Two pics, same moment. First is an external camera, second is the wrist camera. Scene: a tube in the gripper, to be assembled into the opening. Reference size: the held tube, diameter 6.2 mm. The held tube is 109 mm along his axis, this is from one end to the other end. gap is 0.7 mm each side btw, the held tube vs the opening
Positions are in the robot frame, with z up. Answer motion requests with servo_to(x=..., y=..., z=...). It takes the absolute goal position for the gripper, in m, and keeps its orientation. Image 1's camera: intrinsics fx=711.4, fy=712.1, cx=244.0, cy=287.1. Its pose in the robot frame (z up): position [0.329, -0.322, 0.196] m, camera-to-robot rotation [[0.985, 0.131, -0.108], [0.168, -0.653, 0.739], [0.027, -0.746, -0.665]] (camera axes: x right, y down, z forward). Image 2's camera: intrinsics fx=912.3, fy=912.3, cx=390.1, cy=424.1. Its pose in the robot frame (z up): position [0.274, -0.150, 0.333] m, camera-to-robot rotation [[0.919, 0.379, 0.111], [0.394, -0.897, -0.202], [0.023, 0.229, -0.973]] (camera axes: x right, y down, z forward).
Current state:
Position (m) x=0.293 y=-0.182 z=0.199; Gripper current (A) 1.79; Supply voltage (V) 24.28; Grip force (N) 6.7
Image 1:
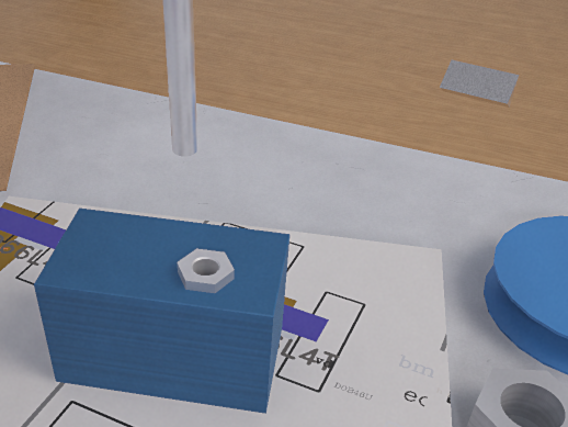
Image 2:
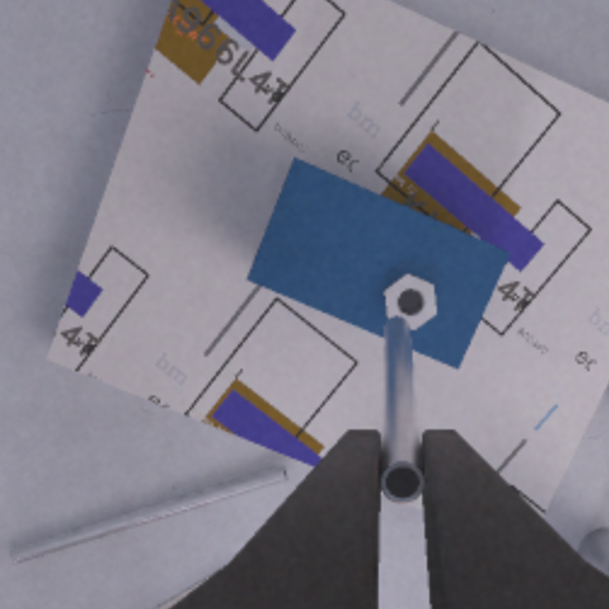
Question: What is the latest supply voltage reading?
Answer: 24.28 V
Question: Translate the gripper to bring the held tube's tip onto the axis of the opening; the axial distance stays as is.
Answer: servo_to(x=0.297, y=-0.178, z=0.199)
